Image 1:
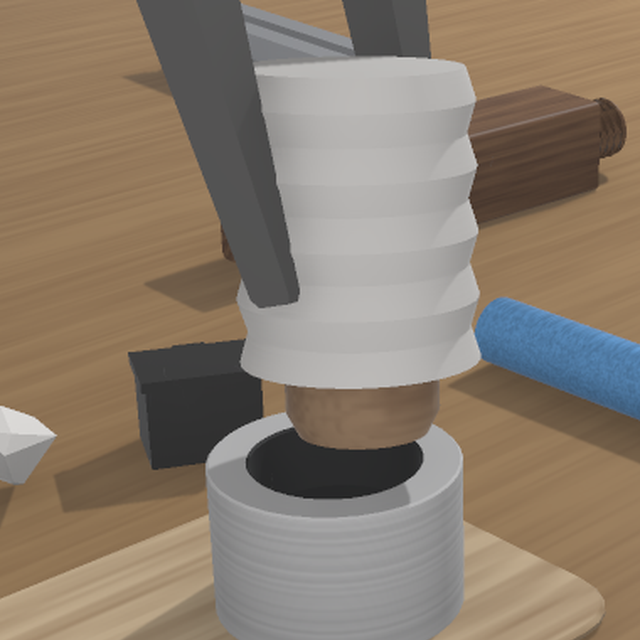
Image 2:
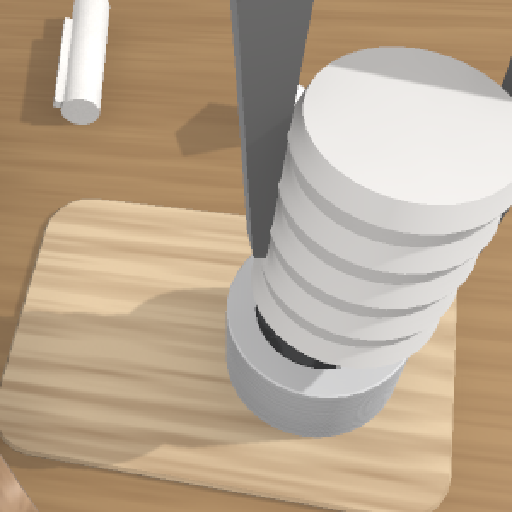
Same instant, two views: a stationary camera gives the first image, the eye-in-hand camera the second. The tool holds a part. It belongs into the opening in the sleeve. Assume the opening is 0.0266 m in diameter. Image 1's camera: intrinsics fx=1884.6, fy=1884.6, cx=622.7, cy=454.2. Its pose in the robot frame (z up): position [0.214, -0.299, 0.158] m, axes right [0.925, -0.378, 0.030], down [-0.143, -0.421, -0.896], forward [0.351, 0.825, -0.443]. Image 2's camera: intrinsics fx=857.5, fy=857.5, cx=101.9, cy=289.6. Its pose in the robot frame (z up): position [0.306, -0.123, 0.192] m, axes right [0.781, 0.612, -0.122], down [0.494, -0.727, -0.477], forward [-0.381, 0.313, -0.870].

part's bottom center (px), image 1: (364, 430)
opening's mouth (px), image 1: (335, 458)
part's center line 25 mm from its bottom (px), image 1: (358, 269)
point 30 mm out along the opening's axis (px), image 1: (327, 277)
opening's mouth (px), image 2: (321, 309)
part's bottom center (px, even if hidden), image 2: (331, 318)
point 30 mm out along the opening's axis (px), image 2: (337, 233)
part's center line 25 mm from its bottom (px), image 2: (363, 242)
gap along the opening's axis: 5.8 mm
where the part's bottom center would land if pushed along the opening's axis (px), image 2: (328, 330)
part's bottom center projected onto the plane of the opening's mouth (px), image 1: (365, 464)
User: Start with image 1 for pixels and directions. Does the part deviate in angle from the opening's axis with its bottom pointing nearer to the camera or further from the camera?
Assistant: nearer
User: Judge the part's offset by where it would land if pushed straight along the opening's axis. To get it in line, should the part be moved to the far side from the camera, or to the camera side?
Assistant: To the far side from the camera, 2.5 mm.
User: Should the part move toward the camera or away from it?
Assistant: away
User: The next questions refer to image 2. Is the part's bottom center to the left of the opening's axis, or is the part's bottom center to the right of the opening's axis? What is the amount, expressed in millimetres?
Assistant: 2.5 mm right
